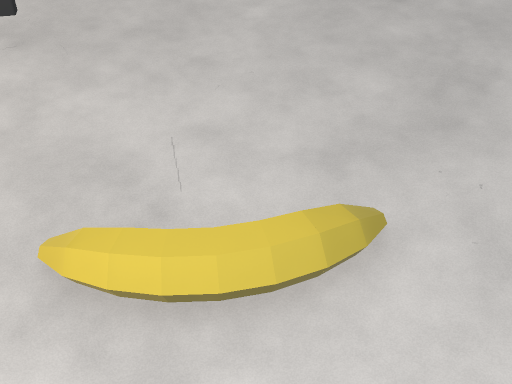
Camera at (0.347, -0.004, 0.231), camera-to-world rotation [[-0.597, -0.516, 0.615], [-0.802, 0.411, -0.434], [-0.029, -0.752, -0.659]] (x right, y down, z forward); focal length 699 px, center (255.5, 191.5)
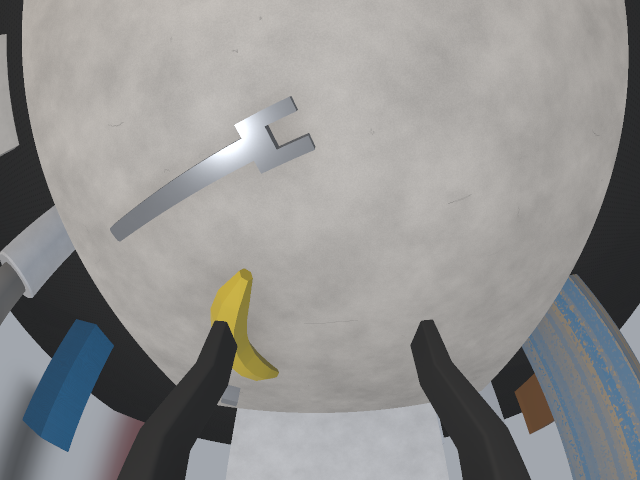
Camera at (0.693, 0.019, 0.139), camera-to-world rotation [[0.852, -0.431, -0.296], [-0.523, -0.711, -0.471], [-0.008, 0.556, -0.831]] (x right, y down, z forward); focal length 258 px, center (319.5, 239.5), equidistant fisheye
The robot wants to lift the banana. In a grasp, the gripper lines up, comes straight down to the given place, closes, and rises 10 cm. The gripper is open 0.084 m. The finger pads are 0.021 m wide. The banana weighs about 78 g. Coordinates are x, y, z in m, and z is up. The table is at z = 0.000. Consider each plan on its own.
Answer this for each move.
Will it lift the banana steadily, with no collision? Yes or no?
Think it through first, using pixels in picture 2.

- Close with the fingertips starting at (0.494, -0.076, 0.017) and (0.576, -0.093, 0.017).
Open fingertips: (189, 333) and (267, 320)
Their height above the table: 0.017 m
Way in: clear.
The fingers overlap it by 0.011 m from their tips.
They meet a corner or a slope.
That's too steep for friction to hold.
Answer: No

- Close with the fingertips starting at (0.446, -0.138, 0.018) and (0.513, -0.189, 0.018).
Open fingertips: (207, 372) and (279, 383)
Their height above the table: 0.018 m
Way in: clear.
The fingers overlap it by 0.004 m from their tips.
They meet a corner or a slope.
That's too steep for friction to hold.
Answer: No
